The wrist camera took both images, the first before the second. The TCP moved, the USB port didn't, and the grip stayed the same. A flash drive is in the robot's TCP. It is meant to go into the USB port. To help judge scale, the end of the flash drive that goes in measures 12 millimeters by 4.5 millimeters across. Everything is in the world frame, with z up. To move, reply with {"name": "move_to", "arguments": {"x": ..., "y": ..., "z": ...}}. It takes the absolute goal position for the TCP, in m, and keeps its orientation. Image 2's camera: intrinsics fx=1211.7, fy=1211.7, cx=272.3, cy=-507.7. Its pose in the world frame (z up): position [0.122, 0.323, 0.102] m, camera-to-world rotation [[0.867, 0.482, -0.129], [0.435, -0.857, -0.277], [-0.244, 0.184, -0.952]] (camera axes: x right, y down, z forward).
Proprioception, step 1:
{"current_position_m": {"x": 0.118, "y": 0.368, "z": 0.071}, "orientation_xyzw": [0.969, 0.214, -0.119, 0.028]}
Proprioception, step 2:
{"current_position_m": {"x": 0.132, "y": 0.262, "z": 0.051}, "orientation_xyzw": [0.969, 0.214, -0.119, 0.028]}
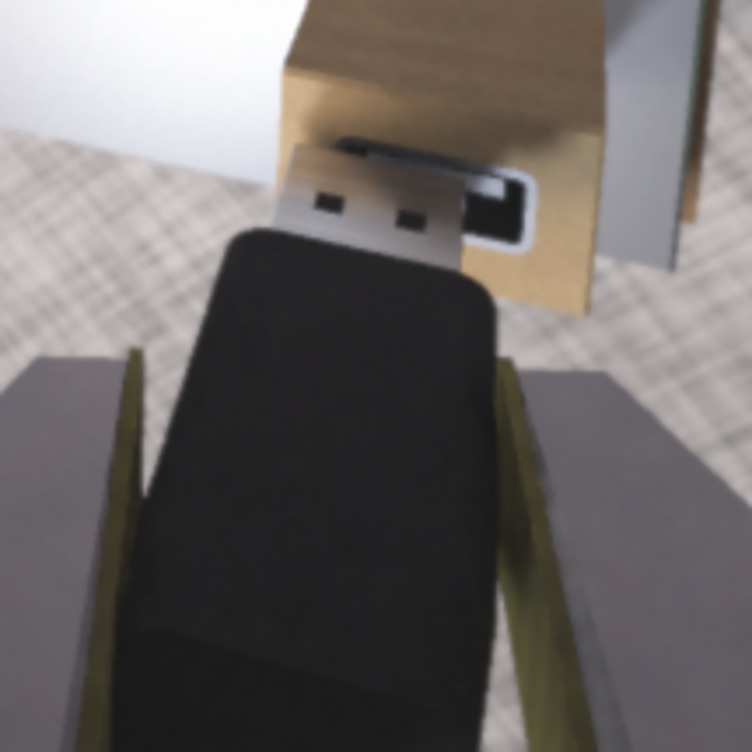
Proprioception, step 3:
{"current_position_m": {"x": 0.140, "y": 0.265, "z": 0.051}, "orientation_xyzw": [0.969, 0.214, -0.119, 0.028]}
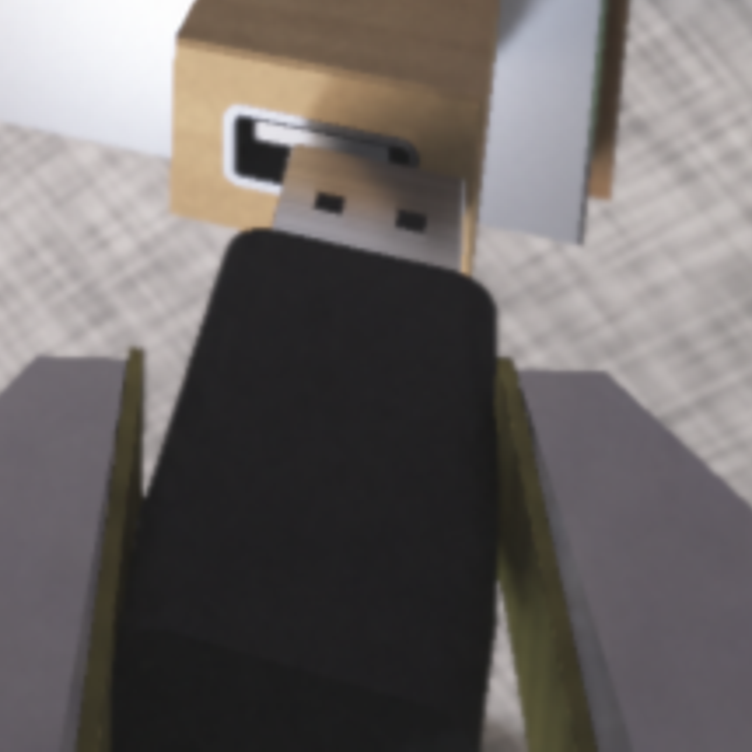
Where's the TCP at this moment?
{"x": 0.140, "y": 0.265, "z": 0.051}
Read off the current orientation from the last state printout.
[0.969, 0.214, -0.119, 0.028]
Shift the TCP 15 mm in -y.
{"name": "move_to", "arguments": {"x": 0.140, "y": 0.250, "z": 0.051}}
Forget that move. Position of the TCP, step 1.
{"x": 0.118, "y": 0.368, "z": 0.071}
